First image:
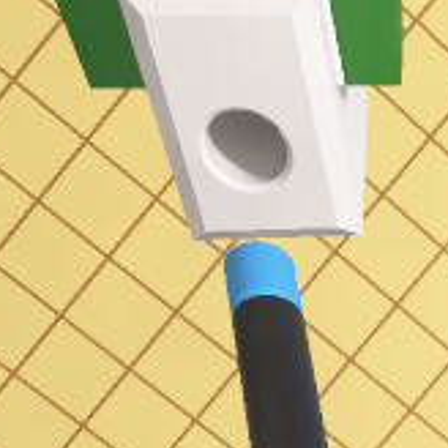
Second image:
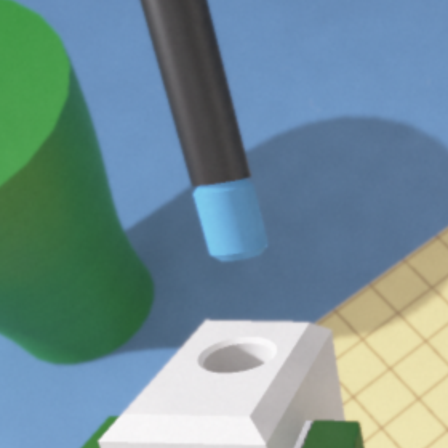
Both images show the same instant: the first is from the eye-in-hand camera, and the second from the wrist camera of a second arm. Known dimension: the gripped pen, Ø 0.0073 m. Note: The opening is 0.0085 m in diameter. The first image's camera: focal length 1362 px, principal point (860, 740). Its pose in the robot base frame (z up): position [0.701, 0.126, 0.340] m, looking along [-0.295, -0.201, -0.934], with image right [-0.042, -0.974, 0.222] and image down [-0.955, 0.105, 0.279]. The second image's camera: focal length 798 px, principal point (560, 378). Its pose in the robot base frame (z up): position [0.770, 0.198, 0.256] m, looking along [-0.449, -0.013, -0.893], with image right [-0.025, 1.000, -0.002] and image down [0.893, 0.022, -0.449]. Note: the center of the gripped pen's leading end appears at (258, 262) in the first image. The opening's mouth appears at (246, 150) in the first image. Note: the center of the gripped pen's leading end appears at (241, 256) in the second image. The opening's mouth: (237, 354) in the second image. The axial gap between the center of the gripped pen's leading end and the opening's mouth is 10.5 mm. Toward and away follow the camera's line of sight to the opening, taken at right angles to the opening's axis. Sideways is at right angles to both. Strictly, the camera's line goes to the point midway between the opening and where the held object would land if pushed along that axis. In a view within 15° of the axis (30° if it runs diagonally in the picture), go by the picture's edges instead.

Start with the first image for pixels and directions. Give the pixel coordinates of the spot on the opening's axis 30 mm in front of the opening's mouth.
(223, 297)
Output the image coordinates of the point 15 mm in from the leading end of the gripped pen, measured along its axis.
(274, 356)
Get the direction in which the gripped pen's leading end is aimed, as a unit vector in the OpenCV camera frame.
[-0.32, -0.82, 0.47]
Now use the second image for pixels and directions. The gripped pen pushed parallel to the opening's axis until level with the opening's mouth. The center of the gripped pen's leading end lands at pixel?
(256, 327)
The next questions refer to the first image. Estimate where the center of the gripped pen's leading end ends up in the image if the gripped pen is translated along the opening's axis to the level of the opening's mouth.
(264, 214)
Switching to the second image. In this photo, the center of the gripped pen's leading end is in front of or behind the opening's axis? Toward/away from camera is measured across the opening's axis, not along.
behind
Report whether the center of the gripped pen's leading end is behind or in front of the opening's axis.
behind
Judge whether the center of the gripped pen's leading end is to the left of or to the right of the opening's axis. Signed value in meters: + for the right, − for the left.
0.0030
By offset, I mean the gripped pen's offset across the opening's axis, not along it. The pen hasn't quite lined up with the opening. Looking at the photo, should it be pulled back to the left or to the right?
It should be pulled back to the left.
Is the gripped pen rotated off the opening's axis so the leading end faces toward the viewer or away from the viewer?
toward
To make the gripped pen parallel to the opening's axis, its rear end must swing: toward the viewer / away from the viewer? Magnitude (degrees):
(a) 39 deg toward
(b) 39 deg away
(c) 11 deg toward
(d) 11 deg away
c
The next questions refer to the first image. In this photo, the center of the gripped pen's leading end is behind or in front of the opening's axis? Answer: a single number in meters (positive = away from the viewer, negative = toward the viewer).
0.0070
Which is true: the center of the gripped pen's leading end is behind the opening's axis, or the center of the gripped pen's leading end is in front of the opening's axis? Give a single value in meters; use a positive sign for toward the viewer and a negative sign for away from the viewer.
-0.0070
